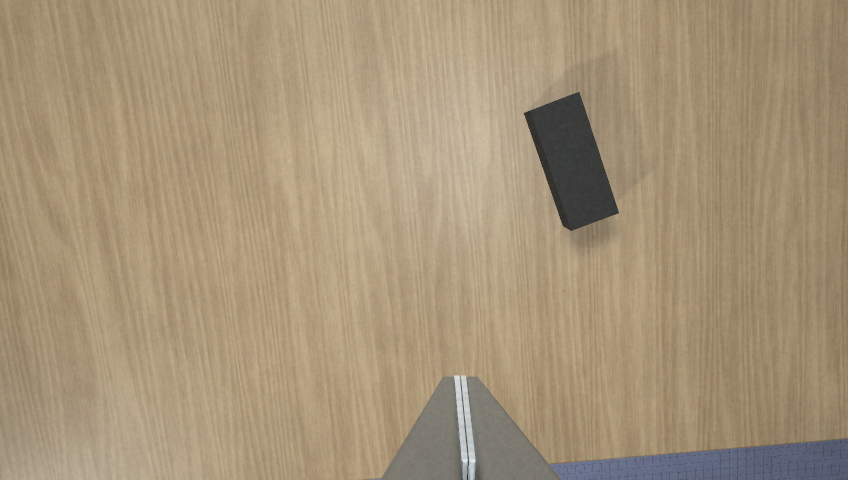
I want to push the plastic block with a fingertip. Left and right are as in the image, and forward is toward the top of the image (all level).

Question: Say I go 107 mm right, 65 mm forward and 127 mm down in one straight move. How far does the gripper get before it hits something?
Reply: All the way
